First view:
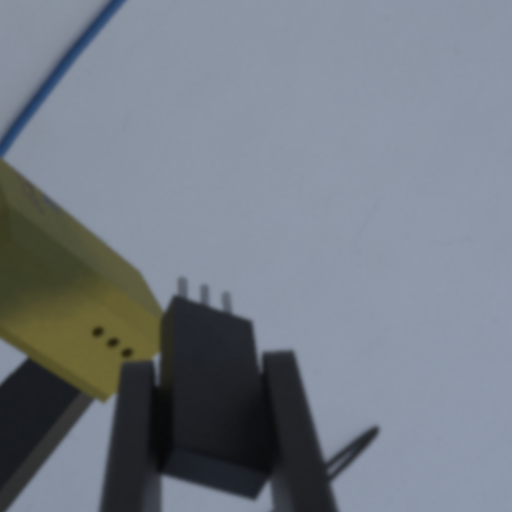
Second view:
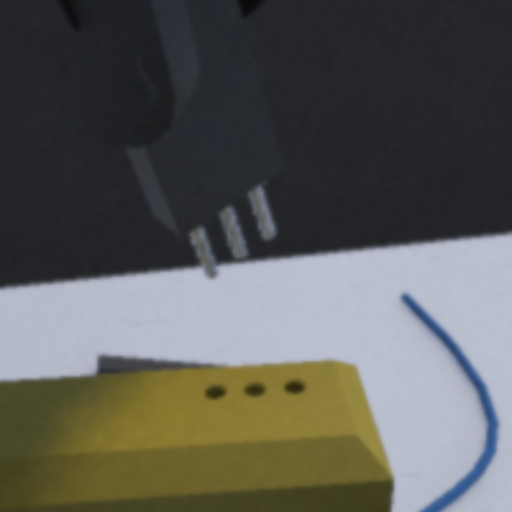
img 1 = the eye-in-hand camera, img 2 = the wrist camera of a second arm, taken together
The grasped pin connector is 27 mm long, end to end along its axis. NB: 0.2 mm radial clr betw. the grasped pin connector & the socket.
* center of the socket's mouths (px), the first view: (112, 343)
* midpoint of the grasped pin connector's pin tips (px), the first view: (204, 287)
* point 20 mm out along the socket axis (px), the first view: (177, 476)
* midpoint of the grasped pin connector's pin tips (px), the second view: (240, 253)
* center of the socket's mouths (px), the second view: (254, 388)
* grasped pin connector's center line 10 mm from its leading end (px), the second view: (203, 146)
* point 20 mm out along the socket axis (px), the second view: (254, 85)
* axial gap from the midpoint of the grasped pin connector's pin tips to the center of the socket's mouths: 3.2 mm
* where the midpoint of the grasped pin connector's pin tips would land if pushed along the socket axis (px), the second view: (241, 292)
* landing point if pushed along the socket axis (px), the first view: (193, 271)
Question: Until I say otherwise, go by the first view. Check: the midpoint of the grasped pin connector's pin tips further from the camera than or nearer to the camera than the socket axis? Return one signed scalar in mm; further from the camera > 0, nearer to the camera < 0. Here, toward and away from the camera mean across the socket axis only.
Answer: -3.0
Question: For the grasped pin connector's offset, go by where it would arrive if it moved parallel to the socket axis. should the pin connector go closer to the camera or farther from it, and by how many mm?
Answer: farther from the camera, 3.0 mm
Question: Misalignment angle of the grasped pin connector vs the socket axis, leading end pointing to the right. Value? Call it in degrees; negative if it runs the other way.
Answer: 17.5
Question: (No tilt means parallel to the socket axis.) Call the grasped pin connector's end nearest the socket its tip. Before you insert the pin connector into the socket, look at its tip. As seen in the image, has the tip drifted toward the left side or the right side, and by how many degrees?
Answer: The right side, 17.5 degrees
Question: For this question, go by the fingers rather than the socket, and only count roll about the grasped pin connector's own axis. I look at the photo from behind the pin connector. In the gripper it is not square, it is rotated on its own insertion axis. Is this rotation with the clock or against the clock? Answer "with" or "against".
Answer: with
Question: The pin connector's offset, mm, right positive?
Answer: 11.4 mm
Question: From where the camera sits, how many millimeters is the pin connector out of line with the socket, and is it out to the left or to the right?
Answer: 11.4 mm, to the right
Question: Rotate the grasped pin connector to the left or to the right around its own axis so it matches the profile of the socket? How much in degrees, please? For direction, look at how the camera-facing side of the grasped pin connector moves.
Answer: right, 27.7°
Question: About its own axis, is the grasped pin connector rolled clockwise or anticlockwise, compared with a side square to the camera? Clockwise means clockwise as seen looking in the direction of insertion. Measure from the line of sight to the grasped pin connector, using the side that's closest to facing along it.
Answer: clockwise
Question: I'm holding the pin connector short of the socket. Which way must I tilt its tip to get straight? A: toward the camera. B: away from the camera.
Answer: A
